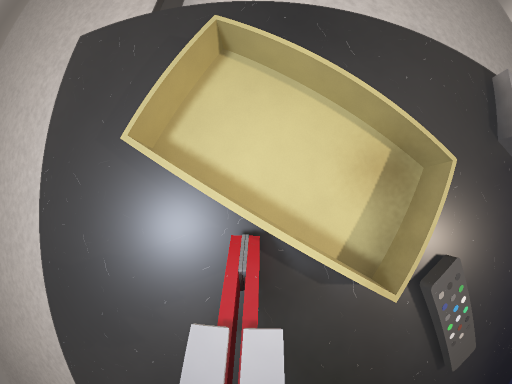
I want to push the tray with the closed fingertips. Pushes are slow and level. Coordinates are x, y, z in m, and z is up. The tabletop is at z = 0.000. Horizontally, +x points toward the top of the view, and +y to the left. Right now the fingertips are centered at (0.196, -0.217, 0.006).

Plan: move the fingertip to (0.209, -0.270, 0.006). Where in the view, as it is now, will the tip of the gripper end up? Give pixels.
(325, 225)

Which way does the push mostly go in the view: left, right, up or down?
right

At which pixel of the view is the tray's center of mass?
(302, 150)

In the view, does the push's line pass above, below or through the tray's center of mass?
Below it

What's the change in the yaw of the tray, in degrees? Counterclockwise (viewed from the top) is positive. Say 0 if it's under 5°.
18
